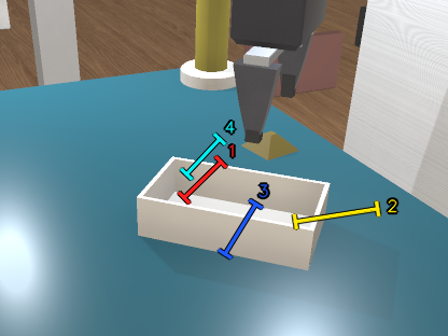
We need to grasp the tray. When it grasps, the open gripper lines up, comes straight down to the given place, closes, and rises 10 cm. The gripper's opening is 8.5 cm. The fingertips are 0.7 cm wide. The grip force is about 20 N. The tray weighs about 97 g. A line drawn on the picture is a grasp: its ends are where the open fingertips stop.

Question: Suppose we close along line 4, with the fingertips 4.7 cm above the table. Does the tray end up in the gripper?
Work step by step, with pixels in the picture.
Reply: Open fingertips: (186, 174) and (219, 139)
Way in: clear.
Between the pads: nothing. They close 0.8 cm short of it.
Answer: No
